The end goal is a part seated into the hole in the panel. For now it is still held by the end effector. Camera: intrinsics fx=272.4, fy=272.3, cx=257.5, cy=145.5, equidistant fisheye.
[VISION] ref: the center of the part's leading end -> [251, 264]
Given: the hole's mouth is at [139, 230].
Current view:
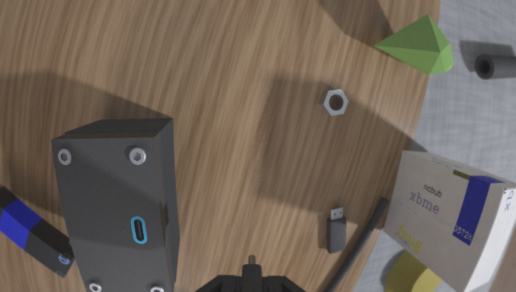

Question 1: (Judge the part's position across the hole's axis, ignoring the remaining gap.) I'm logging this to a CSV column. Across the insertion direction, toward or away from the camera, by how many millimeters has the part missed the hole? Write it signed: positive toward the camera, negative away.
-6.7
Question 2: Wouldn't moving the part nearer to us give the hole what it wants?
Yes
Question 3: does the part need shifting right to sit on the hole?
no
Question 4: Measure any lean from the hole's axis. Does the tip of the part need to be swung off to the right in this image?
No.
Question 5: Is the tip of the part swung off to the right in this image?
Yes.
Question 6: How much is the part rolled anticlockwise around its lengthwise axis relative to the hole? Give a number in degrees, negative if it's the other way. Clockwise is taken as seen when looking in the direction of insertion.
0
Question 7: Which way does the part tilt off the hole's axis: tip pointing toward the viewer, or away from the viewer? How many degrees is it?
2° toward
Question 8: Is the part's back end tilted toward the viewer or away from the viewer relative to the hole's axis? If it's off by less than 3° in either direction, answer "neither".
neither
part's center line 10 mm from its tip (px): [251, 283]
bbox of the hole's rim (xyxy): [133, 219, 144, 241]
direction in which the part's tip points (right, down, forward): [-0.01, -0.22, 0.98]
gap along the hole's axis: 0.0079 m
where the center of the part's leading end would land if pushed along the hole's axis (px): [247, 251]
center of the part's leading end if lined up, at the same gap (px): [134, 242]
